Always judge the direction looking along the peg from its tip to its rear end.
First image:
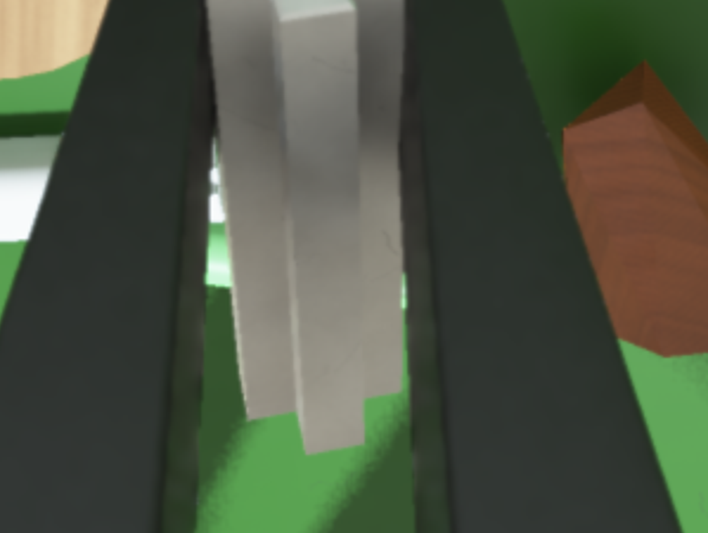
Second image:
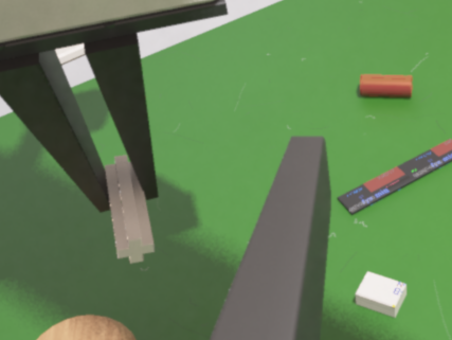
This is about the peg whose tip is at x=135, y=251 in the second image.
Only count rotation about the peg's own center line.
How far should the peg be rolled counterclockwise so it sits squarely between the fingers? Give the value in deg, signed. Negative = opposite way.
+11

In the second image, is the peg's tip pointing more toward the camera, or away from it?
toward
